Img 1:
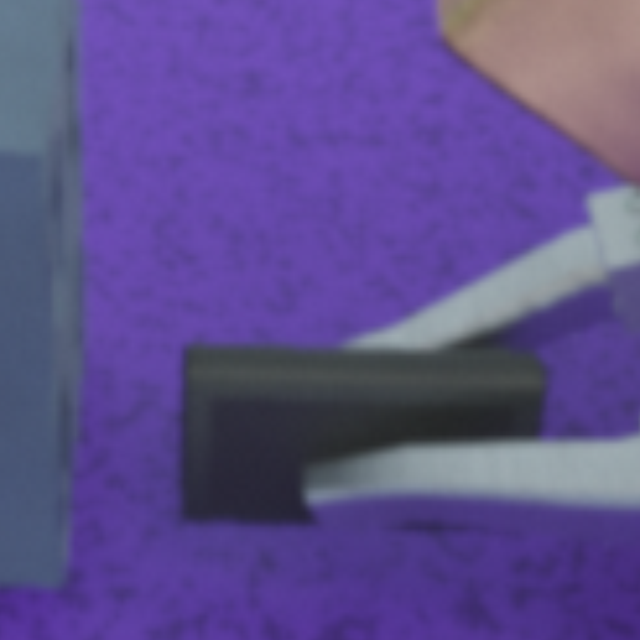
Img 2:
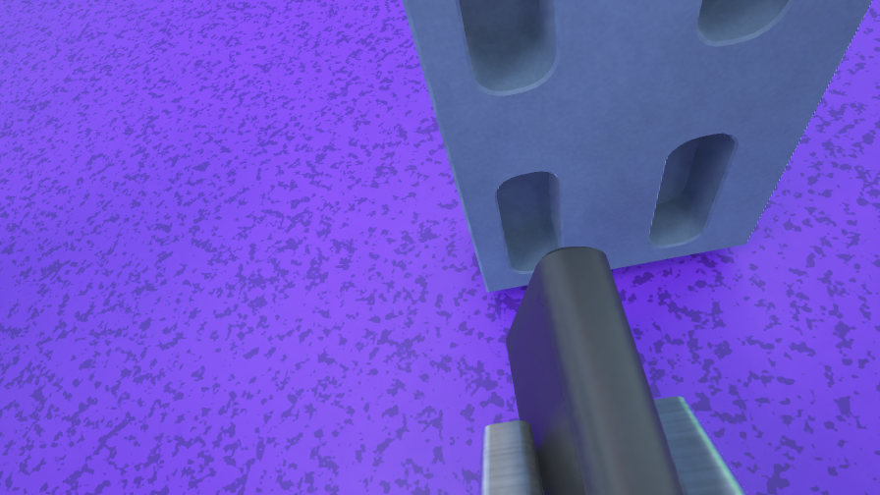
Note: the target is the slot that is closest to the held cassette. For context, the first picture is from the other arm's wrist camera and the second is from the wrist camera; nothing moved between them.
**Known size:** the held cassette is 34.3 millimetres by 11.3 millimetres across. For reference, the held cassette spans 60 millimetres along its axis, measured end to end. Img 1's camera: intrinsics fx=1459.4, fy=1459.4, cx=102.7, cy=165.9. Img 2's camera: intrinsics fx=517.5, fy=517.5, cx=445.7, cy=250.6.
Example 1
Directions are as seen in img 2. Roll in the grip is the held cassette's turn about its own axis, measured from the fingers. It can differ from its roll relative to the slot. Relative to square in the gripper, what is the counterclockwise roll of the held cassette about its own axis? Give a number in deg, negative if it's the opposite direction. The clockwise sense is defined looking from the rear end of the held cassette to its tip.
-17
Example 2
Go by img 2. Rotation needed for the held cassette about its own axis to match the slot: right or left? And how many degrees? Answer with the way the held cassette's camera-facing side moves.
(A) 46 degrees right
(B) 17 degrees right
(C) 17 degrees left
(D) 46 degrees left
C
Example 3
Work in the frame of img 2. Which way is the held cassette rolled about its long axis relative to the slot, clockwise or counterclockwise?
Clockwise
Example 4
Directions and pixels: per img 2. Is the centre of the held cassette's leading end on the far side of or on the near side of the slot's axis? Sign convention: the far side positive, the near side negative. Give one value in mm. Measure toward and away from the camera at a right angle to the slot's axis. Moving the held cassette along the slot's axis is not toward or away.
-6.8
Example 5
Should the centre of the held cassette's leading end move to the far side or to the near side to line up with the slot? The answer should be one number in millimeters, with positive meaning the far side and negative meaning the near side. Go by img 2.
+6.8
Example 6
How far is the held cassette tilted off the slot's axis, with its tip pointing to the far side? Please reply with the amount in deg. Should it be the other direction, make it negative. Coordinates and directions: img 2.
+1
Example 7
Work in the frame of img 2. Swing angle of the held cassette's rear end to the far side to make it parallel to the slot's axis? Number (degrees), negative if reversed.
+1
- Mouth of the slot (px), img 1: (66, 450)
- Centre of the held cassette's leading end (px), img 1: (180, 433)
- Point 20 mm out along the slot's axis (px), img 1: (179, 454)
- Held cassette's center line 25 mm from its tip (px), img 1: (325, 437)
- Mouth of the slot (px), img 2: (532, 229)
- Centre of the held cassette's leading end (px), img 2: (549, 299)
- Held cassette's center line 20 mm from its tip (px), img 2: (575, 411)
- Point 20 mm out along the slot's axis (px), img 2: (553, 315)
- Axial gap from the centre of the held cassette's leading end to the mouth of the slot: 20.0 mm
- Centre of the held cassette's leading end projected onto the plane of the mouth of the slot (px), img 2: (528, 211)
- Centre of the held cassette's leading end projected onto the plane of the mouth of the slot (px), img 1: (65, 428)
